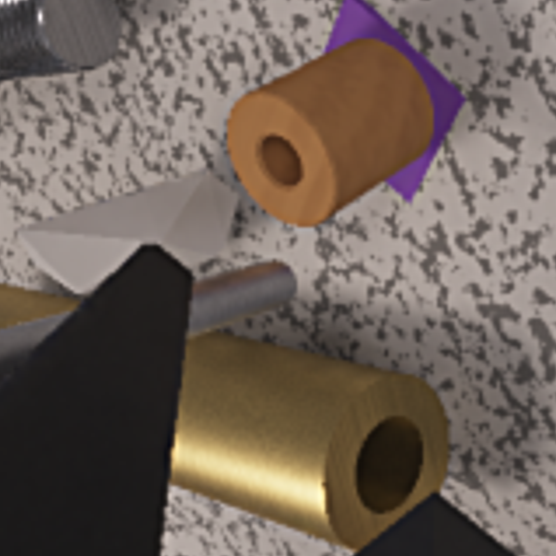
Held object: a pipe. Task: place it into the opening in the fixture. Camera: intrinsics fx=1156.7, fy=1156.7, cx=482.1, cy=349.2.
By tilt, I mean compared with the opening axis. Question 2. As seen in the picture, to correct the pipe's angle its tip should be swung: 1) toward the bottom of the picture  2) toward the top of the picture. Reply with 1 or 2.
2
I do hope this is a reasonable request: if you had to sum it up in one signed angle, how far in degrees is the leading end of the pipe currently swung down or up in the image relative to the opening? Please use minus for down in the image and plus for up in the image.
-10°
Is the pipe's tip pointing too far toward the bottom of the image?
Yes
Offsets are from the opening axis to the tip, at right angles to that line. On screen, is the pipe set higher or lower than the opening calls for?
lower
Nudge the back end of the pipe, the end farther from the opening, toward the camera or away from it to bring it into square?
Away from it
